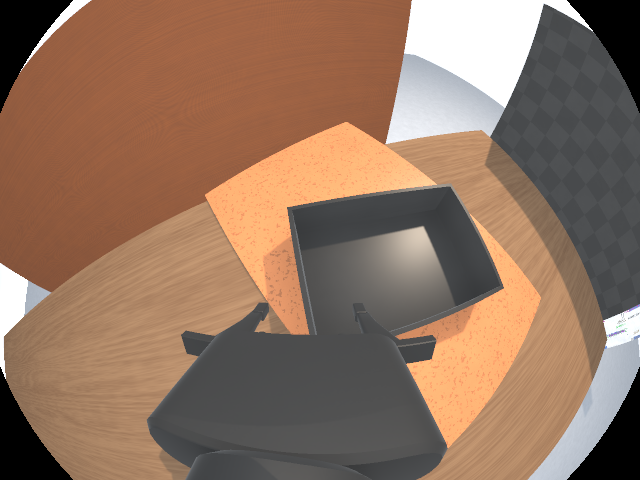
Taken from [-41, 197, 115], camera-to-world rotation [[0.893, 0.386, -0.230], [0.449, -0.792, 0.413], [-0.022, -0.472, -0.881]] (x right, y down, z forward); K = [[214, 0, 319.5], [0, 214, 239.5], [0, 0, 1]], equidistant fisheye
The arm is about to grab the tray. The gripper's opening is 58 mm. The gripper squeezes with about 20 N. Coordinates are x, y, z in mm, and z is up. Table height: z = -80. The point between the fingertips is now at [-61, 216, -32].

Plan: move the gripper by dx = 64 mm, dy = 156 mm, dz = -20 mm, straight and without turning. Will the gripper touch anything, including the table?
Yes

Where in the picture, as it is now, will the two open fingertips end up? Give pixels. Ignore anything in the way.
[407, 199] and [452, 202]

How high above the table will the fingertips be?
28 mm

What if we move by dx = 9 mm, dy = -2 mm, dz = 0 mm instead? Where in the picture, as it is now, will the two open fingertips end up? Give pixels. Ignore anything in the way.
[278, 315] and [363, 315]

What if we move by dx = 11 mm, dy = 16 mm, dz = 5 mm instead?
[291, 293] and [376, 292]

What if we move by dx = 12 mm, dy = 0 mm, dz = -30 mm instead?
[290, 320] and [361, 320]

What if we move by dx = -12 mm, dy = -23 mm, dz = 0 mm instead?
[239, 325] and [321, 330]
